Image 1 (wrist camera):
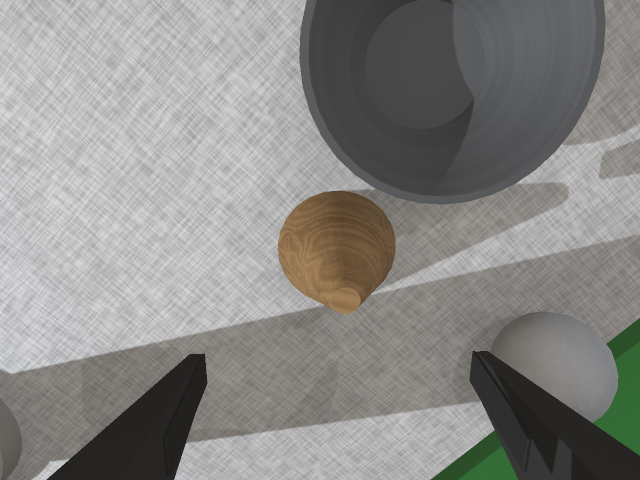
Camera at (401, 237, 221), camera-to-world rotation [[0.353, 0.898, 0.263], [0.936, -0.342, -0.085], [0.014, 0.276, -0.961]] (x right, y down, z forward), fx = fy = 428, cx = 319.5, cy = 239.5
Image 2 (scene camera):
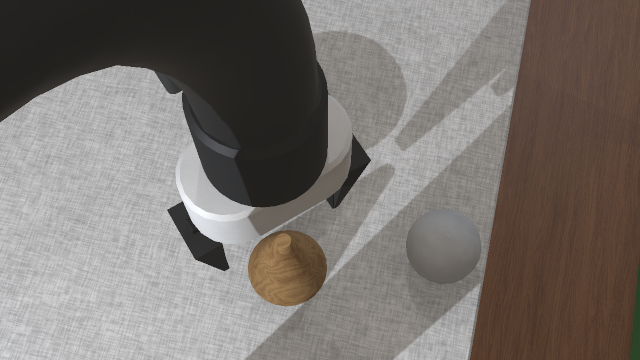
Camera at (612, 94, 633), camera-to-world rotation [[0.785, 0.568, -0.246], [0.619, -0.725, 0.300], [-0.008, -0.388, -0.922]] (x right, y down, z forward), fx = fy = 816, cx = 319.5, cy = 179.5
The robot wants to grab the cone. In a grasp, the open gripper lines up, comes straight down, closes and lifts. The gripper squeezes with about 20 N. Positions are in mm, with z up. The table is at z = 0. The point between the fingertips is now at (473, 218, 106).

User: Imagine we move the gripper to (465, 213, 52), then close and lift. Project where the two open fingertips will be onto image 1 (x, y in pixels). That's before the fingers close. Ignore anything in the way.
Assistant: (217, 285) and (408, 284)

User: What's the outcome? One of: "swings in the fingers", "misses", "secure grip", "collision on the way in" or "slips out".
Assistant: secure grip

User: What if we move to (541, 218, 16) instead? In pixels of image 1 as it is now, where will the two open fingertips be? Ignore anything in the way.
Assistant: (298, 377) and (445, 376)

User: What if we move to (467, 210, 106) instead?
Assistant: (173, 362) and (439, 359)

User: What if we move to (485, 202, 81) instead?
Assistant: (195, 370) and (413, 368)

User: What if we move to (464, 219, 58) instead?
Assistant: (225, 282) and (424, 281)

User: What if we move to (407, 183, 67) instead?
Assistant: (64, 186) and (290, 185)

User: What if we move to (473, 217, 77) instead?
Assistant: (223, 324) and (440, 322)

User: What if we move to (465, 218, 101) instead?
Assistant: (200, 339) and (458, 337)
